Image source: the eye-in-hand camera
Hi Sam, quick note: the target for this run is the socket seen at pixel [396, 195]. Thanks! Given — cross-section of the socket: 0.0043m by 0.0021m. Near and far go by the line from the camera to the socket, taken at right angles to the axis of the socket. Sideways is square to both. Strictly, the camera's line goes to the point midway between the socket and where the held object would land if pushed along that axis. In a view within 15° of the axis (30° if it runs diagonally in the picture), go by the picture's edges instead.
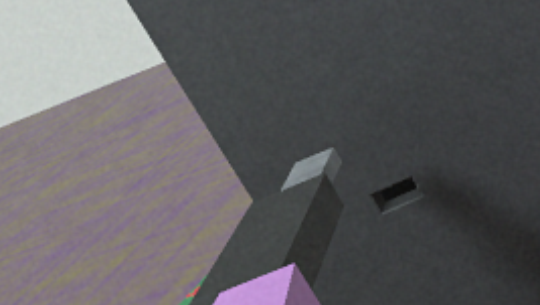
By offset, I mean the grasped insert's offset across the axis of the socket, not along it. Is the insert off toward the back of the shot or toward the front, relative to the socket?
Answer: Toward the front

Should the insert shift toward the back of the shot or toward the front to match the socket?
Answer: Toward the back

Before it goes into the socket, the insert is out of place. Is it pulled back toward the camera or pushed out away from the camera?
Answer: Pulled back

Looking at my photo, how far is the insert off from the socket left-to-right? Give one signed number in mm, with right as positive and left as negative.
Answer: -7.6 mm
